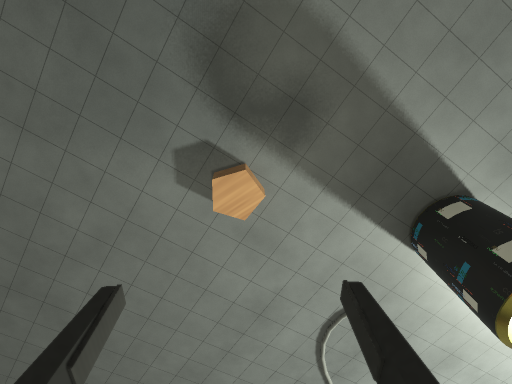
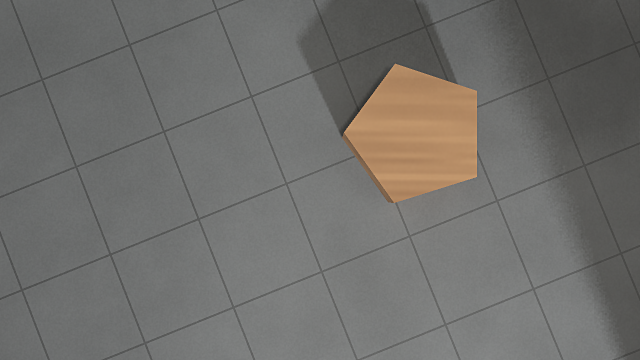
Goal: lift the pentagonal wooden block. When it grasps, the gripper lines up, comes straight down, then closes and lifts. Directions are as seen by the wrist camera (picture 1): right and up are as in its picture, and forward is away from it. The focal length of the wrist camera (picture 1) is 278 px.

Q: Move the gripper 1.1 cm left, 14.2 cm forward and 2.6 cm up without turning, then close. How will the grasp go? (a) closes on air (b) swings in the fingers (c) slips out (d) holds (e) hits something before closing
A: d

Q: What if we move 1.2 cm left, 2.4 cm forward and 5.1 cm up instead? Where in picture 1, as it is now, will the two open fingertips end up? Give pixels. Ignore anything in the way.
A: [123, 165] and [301, 164]

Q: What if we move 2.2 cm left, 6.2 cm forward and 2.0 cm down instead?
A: [136, 288] and [274, 286]

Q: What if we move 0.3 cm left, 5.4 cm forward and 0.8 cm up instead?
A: [163, 245] and [307, 243]

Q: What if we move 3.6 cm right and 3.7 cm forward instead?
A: [228, 267] and [387, 264]

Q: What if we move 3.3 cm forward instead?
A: [155, 269] and [321, 266]

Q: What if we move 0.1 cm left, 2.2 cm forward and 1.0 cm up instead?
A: [145, 253] and [324, 250]

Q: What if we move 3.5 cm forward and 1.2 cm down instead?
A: [157, 291] and [320, 288]

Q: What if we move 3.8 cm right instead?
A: [223, 293] and [437, 289]
